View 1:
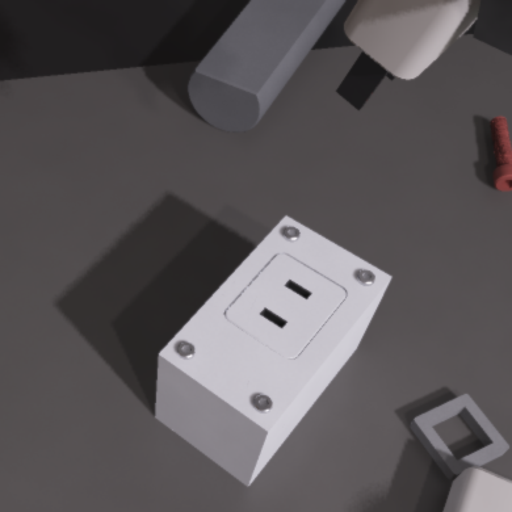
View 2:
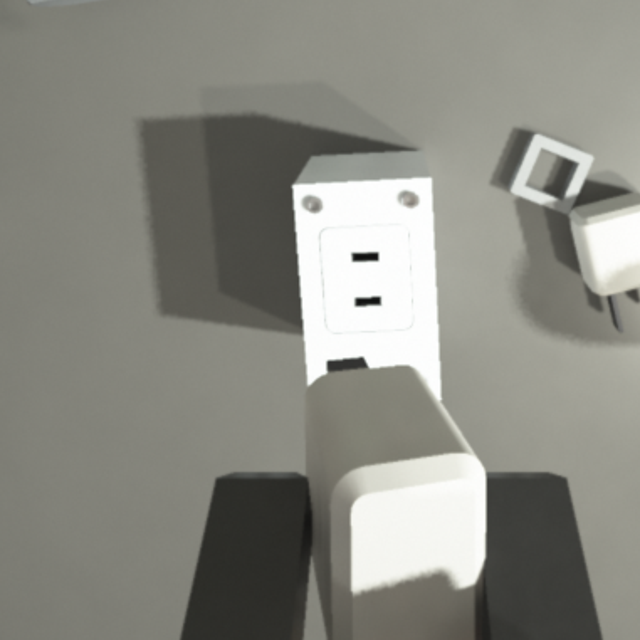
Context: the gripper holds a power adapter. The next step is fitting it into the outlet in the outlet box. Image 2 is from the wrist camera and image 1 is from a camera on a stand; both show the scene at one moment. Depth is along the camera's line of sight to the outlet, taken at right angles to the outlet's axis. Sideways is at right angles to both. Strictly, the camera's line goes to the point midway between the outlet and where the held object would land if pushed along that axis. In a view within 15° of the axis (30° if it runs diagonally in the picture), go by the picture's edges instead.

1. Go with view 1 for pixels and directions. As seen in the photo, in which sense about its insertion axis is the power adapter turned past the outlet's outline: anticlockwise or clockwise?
clockwise

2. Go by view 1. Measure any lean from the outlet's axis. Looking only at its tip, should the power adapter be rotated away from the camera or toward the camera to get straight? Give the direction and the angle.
Toward the camera, 2.7°

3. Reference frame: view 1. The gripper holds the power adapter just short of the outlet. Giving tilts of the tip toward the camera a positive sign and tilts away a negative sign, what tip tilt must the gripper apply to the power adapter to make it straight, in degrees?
+2.7°

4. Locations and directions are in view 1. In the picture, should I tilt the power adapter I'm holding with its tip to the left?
No

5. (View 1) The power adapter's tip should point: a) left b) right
b

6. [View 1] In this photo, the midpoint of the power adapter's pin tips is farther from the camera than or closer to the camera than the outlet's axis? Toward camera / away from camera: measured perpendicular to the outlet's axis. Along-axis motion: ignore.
Farther

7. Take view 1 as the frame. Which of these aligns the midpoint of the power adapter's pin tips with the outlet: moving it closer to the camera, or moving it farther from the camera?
Closer
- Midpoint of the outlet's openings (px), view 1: (285, 303)
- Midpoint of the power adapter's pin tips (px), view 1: (365, 85)
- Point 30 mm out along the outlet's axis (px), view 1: (305, 240)
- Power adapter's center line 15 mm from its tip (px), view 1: (402, 33)
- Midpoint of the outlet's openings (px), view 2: (366, 279)
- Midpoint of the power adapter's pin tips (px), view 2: (345, 399)
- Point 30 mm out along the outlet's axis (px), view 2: (361, 326)
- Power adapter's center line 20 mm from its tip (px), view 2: (371, 468)
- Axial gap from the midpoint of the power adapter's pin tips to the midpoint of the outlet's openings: 75.3 mm
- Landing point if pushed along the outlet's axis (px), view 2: (363, 251)
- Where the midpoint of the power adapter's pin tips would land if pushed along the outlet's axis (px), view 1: (300, 285)
